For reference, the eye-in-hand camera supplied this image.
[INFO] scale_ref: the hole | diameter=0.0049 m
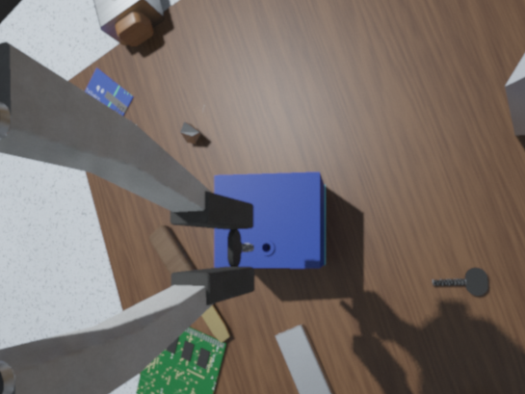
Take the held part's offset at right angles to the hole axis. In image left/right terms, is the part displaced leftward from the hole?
Yes
